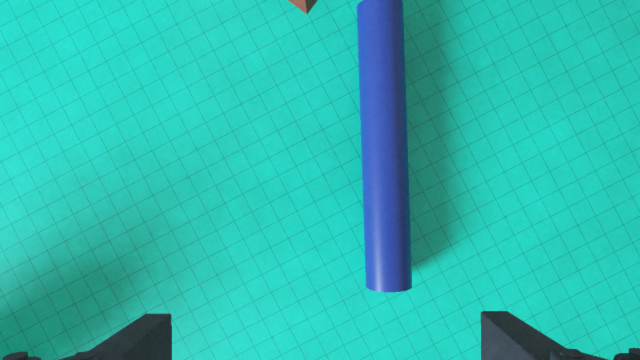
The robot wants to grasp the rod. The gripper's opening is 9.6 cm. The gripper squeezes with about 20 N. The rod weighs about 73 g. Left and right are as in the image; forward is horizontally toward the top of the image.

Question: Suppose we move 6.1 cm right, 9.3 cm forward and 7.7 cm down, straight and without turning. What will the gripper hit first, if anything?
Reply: Nothing

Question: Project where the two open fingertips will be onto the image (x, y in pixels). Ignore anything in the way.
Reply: [350, 94] and [545, 92]

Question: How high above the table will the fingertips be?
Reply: 4.0 cm
